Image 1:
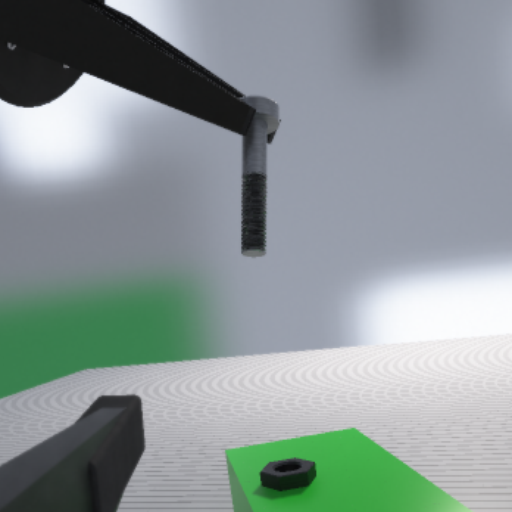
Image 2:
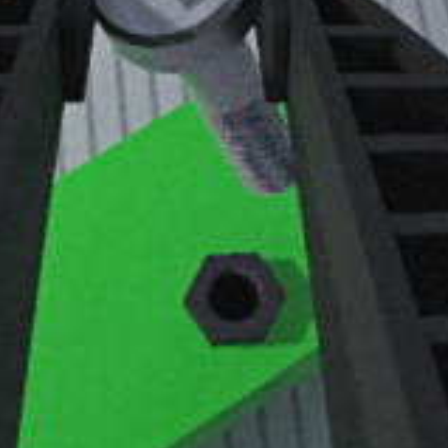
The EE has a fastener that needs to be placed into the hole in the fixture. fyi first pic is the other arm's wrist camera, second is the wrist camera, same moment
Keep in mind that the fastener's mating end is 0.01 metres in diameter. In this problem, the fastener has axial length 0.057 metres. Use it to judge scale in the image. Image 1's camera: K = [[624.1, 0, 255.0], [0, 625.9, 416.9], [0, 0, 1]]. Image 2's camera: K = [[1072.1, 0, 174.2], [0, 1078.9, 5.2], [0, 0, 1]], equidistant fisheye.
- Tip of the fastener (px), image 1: (253, 254)
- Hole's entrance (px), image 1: (287, 466)
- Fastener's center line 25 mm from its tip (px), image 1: (254, 189)
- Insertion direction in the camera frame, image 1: [0.13, 0.96, 0.23]
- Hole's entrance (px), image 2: (235, 295)
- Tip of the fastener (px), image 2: (270, 167)
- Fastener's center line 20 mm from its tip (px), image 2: (241, 112)
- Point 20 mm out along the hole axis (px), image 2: (240, 271)
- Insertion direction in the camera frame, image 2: [0.00, 0.50, 0.86]
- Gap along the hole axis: 87 mm
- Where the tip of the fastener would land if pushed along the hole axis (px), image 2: (239, 307)
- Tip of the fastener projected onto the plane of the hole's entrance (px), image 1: (280, 467)

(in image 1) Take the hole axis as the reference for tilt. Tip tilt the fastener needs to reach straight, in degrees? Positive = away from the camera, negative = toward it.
+14°

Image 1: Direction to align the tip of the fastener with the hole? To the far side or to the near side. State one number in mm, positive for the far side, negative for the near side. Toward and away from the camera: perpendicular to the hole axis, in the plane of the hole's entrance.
0

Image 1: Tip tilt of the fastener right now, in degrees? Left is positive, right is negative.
+8°

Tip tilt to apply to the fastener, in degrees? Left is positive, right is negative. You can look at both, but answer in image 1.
-8°

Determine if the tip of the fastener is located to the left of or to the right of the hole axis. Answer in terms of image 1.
Left

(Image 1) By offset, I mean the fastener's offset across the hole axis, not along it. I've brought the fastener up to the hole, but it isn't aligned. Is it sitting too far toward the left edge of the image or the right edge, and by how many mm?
The left edge, 3 mm

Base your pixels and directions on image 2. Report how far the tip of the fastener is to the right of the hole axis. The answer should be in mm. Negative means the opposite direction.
1
